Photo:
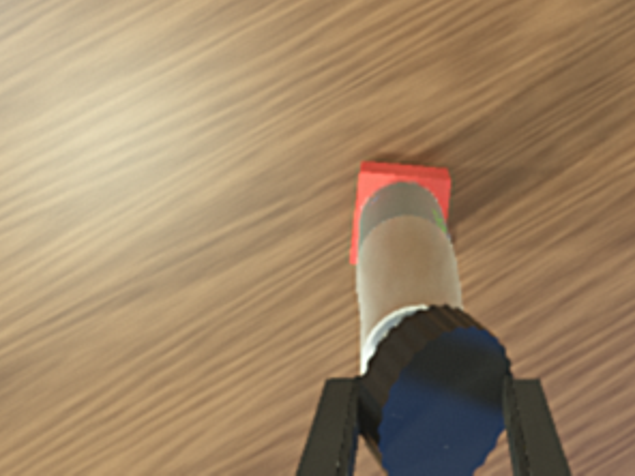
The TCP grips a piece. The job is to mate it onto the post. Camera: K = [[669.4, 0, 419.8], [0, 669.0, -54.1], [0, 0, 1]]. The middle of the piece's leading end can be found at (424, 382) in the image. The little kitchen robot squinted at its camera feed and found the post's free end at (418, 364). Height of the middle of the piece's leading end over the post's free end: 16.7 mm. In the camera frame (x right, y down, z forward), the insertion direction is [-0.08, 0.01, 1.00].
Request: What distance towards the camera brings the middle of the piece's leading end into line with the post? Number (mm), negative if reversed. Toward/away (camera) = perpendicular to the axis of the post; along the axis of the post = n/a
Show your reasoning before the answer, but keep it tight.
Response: Leading end at (424, 382), post at (418, 364)
Gap along the axis ≈ 16.7 mm
Pushed straight on, it lands at (419, 341)
Its miss has a component of 22.2 px towards the camera
Scale that way ≈ 3.78 px/mm
Offset = 22.2 / 3.78 = 5.9 mm
Answer: -5.9

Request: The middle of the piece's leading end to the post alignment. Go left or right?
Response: left

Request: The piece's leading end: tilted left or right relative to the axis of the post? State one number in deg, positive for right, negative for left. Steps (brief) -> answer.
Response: Leading end at (424, 382)
10 mm back along its center line: (446, 406)
If it were straight, that would be at (428, 410)
The difference has a component of 19.4 px right
At about 4.44 px/mm, that's 19.4 / 4.44 = 4.4 mm
Its rear end leans asin(4.4 / 10) = 26° that way, so its leading end points left
Answer: -26

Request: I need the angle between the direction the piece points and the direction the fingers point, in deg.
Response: 31

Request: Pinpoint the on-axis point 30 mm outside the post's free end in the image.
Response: (428, 448)

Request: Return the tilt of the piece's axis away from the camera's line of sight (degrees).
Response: 44
